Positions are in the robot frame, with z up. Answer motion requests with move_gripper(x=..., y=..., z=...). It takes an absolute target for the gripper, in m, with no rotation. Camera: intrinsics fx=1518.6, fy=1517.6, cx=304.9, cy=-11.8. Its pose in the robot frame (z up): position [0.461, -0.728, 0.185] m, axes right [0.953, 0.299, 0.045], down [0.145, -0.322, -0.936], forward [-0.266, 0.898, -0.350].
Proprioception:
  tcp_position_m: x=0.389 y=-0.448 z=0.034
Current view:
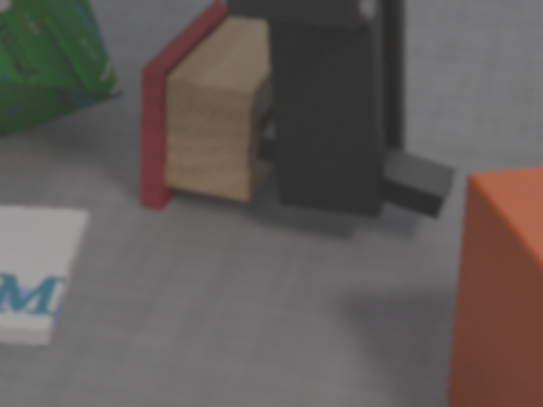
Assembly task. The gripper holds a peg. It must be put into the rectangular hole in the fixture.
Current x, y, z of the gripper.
x=0.389 y=-0.448 z=0.034
